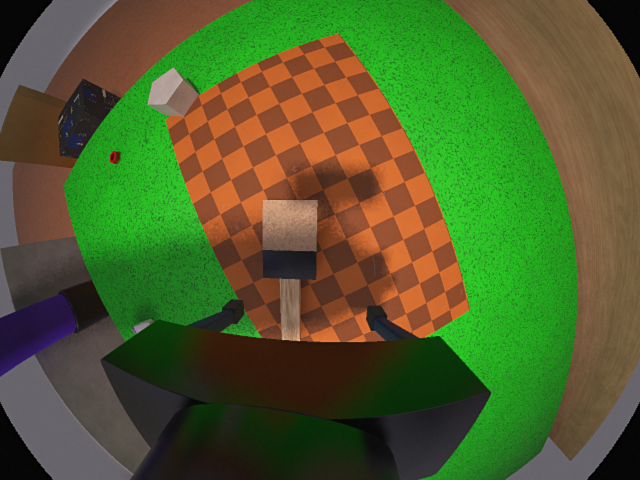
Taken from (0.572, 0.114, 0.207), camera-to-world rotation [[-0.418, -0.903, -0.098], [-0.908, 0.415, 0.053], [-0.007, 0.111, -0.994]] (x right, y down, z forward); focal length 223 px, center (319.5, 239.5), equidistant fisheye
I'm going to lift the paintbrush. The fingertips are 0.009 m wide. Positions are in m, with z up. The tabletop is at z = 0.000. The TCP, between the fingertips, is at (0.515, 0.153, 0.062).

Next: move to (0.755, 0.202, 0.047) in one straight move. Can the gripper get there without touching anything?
Yes.

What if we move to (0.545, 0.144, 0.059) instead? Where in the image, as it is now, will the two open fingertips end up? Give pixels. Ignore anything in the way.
(236, 266) and (362, 271)

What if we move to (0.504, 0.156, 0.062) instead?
(249, 321) and (369, 327)

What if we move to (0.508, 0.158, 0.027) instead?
(256, 300) and (357, 305)

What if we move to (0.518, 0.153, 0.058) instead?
(244, 303) and (364, 308)

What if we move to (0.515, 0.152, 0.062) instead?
(245, 307) and (368, 312)

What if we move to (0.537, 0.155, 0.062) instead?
(228, 282) and (353, 288)

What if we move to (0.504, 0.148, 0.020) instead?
(269, 298) and (367, 301)

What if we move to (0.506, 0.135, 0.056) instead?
(273, 307) and (391, 310)
